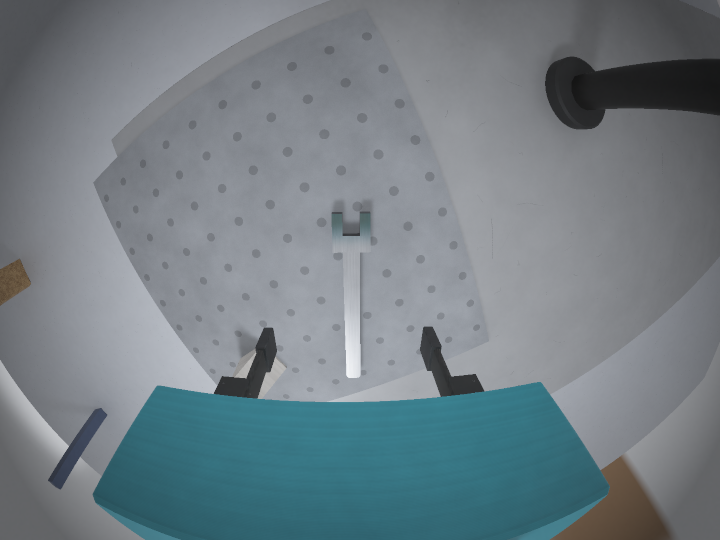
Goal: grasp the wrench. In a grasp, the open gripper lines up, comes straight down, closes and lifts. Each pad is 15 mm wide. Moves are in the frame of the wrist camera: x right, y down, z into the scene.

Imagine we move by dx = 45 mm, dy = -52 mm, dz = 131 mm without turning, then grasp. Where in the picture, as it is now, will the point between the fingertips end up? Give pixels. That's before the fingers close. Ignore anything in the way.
[396, 261]

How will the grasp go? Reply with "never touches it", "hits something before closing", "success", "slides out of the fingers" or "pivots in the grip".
hits something before closing

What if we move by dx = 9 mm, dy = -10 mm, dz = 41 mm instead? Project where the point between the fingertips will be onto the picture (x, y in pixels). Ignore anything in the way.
[362, 313]

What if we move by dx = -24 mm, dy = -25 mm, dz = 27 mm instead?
[314, 296]

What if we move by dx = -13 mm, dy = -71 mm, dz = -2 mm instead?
[326, 222]

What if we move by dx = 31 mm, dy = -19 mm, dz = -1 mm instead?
[399, 309]
